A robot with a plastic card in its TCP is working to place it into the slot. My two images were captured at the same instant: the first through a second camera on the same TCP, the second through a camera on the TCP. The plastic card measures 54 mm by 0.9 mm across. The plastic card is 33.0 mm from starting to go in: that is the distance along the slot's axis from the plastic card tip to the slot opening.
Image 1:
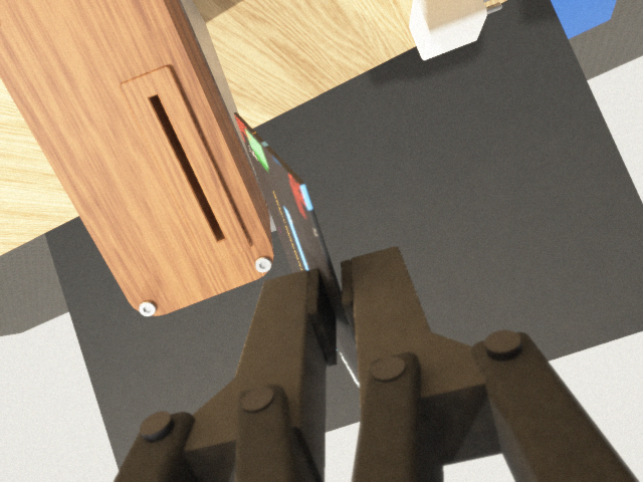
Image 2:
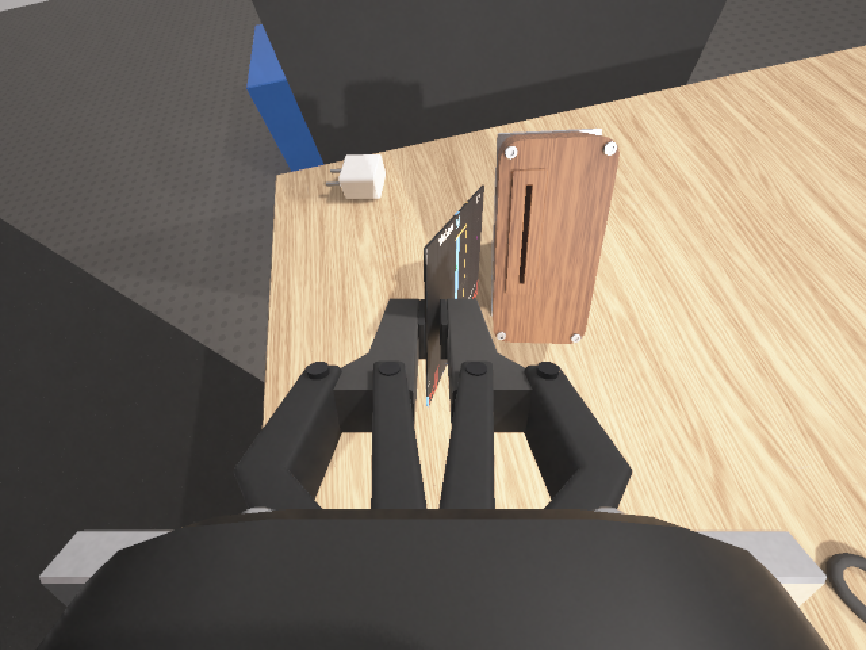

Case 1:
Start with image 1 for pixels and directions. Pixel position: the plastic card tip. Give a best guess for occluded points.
(265, 196)

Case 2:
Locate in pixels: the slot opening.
(189, 172)

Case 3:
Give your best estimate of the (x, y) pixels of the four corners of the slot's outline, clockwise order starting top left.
(148, 97), (157, 94), (225, 238), (217, 241)

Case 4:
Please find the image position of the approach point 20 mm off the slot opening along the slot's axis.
(183, 189)

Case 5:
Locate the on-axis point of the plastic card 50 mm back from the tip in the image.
(303, 252)

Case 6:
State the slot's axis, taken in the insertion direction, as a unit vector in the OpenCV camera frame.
[-0.11, -0.39, 0.91]

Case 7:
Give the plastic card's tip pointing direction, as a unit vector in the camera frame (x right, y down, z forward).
[-0.25, -0.32, 0.91]

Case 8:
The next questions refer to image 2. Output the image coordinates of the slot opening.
(524, 238)

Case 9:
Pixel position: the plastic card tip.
(479, 243)

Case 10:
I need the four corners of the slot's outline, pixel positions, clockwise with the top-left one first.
(526, 185), (532, 185), (523, 283), (518, 283)

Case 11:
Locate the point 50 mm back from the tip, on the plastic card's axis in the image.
(455, 286)

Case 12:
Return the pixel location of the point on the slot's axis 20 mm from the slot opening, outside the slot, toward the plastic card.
(528, 249)

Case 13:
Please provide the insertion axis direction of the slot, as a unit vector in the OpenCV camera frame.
[0.14, -0.51, 0.85]

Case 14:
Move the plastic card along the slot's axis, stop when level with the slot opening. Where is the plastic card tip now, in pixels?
(481, 224)

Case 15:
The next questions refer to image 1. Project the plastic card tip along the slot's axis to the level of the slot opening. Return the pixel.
(262, 166)

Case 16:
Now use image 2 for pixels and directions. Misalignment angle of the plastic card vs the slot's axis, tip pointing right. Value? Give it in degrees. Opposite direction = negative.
9

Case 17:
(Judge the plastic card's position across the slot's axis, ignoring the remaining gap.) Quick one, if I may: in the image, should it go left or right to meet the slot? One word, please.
right

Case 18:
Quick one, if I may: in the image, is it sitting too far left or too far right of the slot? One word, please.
left

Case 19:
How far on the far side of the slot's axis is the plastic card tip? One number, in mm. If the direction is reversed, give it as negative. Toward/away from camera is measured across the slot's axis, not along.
-11.4

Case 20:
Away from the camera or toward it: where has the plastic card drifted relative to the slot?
Toward it

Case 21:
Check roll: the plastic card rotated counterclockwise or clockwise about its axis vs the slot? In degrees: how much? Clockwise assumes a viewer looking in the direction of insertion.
clockwise, 3°

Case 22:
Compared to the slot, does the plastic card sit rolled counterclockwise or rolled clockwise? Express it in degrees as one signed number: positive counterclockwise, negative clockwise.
-3
